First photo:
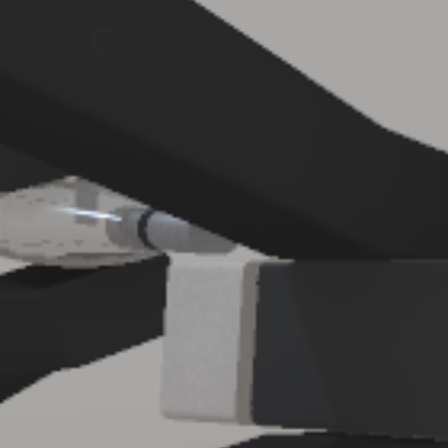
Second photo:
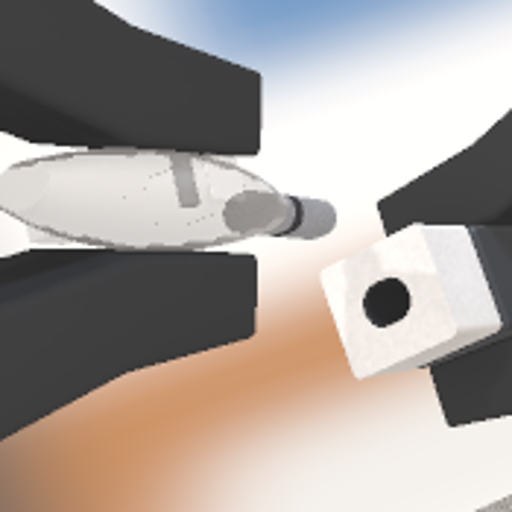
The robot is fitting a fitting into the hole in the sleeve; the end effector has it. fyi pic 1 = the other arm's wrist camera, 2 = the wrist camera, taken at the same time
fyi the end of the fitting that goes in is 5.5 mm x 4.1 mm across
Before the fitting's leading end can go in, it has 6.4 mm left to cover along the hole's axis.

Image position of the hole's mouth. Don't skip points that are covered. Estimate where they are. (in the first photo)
(247, 345)

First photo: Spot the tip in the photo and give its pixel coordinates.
(214, 233)

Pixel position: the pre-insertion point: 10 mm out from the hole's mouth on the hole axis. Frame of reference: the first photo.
(178, 343)

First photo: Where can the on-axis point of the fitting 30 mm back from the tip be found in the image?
(21, 220)

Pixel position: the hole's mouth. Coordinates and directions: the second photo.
(386, 302)

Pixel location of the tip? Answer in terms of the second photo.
(318, 220)

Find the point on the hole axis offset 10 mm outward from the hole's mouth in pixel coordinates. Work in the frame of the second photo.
(331, 306)

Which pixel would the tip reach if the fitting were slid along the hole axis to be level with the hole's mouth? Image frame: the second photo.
(353, 221)

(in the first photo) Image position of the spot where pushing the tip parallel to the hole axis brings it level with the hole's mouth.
(259, 232)

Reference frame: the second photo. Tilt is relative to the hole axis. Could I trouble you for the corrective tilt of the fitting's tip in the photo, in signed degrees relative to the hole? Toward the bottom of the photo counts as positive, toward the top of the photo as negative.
-3.3°

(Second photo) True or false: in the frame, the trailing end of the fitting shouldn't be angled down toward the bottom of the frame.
False

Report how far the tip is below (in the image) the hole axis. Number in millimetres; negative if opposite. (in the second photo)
-9.7

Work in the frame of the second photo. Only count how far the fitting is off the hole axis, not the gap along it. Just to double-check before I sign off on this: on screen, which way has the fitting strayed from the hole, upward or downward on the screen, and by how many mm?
Upward, 9.7 mm

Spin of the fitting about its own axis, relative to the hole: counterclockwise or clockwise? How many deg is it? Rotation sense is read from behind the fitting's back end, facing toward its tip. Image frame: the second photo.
Clockwise, 4.8°

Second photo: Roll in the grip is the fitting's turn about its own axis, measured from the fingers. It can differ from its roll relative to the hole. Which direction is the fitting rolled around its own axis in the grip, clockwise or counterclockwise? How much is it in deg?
Counterclockwise, 20.3°

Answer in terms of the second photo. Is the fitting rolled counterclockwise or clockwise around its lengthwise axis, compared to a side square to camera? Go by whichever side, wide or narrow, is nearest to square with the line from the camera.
Counterclockwise

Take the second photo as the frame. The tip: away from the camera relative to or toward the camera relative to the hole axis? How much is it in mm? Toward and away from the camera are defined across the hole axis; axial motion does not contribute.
Away, 4.3 mm

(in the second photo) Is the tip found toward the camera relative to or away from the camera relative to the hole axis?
Away

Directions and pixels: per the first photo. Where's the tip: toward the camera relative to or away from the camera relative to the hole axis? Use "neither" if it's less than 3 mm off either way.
neither

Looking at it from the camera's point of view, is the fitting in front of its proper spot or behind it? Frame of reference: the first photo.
behind
